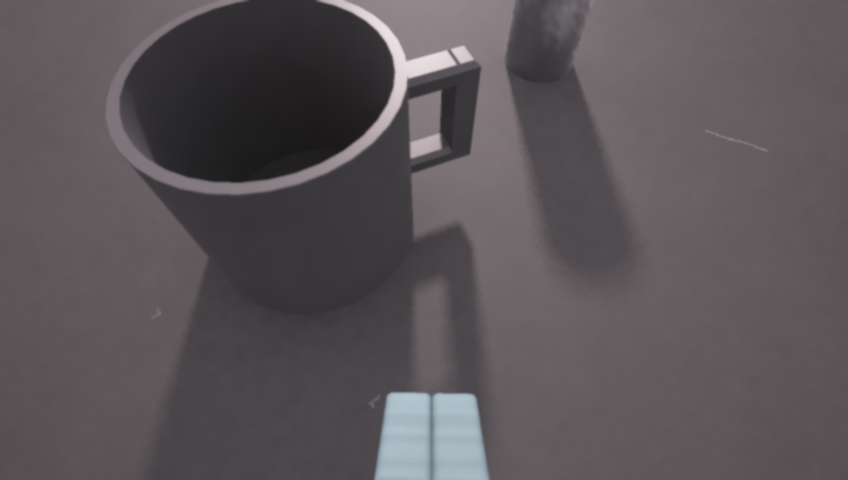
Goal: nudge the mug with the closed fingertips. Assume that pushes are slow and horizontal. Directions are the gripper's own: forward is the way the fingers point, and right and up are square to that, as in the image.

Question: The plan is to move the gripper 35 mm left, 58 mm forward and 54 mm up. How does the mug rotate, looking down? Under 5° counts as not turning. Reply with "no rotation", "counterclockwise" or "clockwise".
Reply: no rotation

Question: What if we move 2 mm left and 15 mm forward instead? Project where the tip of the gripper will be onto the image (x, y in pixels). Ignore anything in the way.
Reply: [424, 402]
